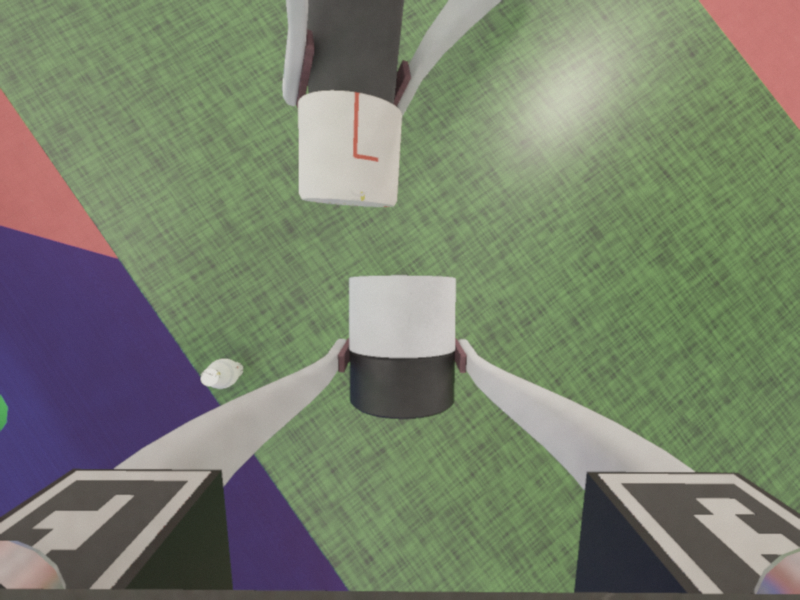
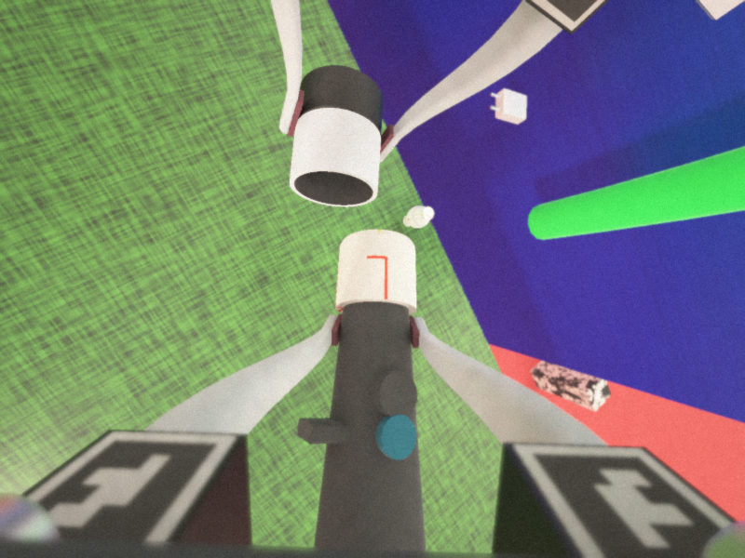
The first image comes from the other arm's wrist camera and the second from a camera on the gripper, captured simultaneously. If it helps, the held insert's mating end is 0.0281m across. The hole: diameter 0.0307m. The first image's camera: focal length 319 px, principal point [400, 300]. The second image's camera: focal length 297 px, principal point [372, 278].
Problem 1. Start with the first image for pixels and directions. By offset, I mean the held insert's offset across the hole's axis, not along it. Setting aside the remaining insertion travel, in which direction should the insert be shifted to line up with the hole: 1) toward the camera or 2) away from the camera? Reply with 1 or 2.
2
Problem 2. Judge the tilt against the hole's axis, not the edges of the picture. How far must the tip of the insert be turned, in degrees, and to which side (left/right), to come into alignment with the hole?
3 degrees, right
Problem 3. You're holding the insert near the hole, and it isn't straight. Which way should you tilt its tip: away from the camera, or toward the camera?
toward
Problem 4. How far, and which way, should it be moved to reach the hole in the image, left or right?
16.6 mm right
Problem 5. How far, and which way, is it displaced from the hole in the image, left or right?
16.6 mm left
